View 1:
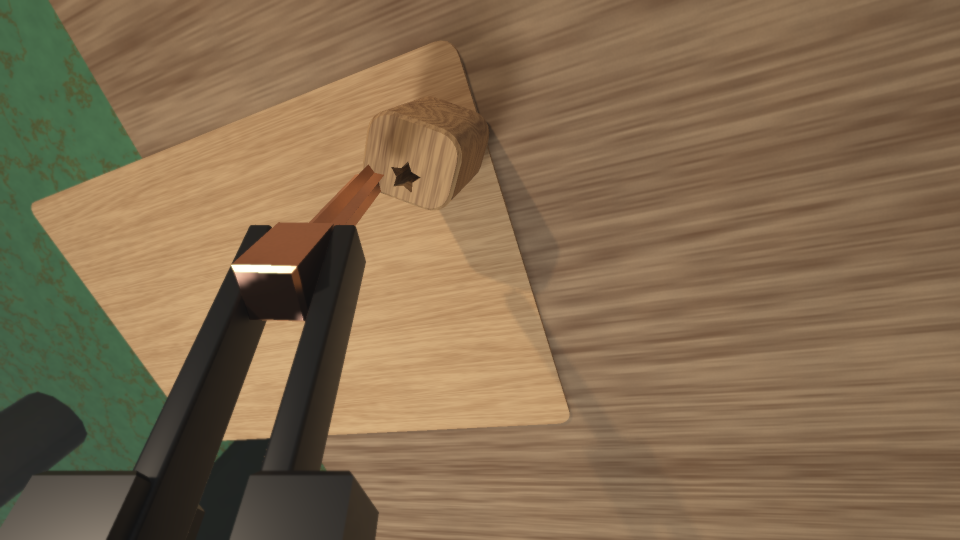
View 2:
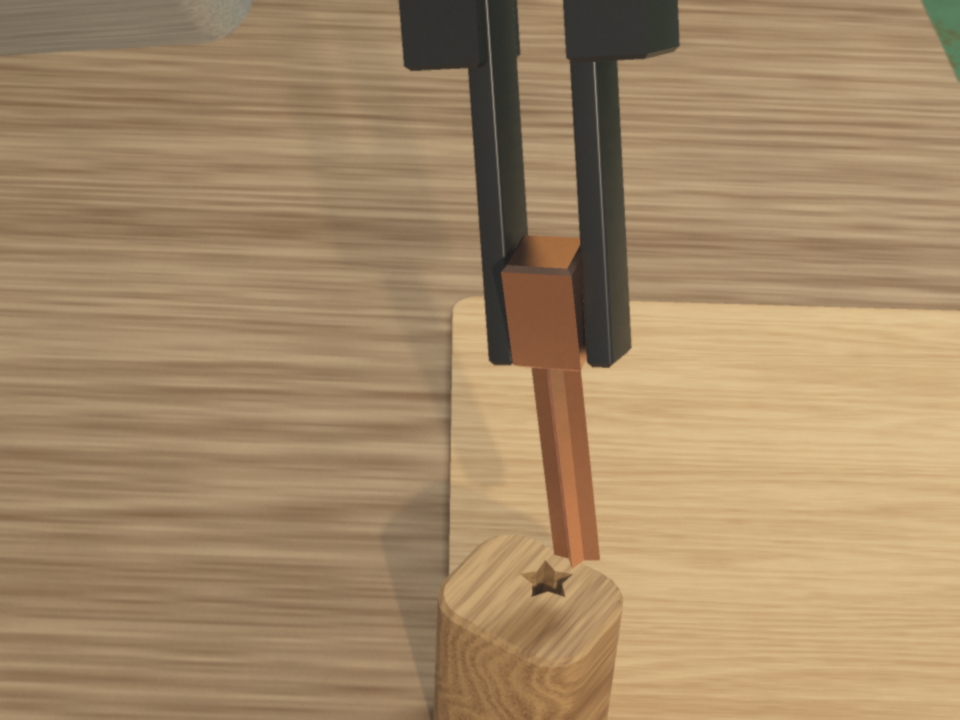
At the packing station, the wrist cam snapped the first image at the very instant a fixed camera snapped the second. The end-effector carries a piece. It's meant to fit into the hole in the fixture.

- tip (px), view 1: (370, 179)
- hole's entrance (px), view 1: (404, 177)
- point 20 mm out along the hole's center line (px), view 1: (381, 193)
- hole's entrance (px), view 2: (546, 580)
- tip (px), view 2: (579, 553)
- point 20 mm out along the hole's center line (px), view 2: (553, 514)
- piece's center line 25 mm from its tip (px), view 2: (568, 459)
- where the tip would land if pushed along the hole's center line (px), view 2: (574, 596)
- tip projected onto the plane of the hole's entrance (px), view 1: (386, 169)
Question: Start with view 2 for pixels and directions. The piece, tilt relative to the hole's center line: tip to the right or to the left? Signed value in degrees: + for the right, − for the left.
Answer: 10
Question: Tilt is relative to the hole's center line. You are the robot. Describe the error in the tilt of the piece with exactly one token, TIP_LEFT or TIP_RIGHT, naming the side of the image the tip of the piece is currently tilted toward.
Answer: TIP_RIGHT
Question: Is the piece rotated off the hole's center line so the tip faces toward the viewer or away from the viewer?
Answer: toward
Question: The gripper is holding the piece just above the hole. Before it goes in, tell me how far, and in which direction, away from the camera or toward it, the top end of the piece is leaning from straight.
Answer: 5 degrees, away from the camera
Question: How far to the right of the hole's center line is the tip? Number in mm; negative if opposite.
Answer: 6
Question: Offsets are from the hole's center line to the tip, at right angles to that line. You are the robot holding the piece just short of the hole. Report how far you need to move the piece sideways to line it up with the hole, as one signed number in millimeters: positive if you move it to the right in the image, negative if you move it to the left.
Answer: -6 mm
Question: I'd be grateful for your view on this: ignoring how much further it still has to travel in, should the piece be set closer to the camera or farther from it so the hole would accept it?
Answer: farther
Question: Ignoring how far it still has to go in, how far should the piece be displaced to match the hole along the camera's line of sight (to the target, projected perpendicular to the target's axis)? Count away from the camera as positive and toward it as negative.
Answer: +4 mm
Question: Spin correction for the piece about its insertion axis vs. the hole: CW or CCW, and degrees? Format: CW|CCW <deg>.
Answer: CW 16
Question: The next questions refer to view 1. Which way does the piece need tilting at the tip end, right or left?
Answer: Right
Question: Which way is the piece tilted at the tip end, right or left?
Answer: Left
